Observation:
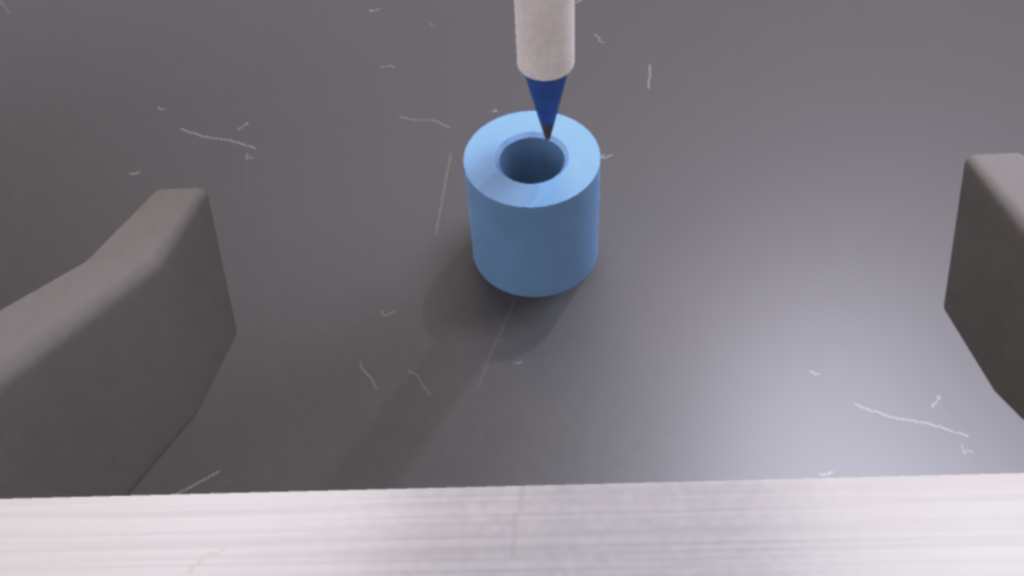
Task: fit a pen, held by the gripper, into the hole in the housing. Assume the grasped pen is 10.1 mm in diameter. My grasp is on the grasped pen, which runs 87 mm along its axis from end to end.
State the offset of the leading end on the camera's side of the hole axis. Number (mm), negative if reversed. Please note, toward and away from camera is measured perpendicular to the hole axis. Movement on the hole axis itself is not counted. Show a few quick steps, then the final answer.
Leading end at (547, 138), hole at (531, 157)
Gap along the axis ≈ 1.4 mm
Pushed straight in, it lands at (547, 143)
Its miss has a component of 13.3 px farther from the camera
Scale that way ≈ 3.7 px/mm
Offset = 13.3 / 3.7 = 3.6 mm
=> -3.6
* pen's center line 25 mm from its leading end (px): (545, 31)
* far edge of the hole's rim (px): (531, 134)
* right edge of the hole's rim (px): (564, 156)
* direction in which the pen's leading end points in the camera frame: [0.04, 0.63, 0.78]
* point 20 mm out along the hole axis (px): (528, 74)
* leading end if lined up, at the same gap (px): (531, 151)
